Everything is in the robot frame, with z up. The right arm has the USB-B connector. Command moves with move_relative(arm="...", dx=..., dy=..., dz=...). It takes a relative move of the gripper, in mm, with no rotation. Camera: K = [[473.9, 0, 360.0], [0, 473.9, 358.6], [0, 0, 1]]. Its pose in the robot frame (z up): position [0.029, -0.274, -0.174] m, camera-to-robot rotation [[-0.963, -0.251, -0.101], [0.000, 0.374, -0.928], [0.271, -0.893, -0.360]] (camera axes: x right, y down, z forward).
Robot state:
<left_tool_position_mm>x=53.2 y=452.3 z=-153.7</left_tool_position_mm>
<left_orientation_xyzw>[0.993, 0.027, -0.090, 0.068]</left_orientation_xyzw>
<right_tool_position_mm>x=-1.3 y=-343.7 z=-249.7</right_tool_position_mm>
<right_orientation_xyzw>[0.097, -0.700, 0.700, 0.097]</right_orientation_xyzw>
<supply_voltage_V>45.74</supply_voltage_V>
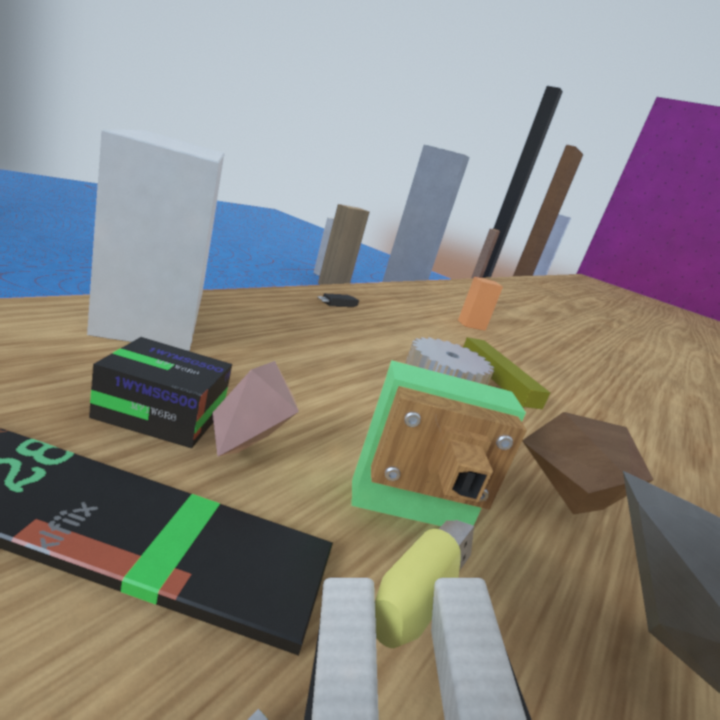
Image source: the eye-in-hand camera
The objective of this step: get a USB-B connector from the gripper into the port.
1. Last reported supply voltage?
45.74 V

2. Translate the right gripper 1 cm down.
move_relative(arm="right", dx=0.0, dy=0.0, dz=-10.0)

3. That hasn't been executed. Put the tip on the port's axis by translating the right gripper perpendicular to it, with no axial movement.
move_relative(arm="right", dx=-4.3, dy=0.0, dz=4.9)
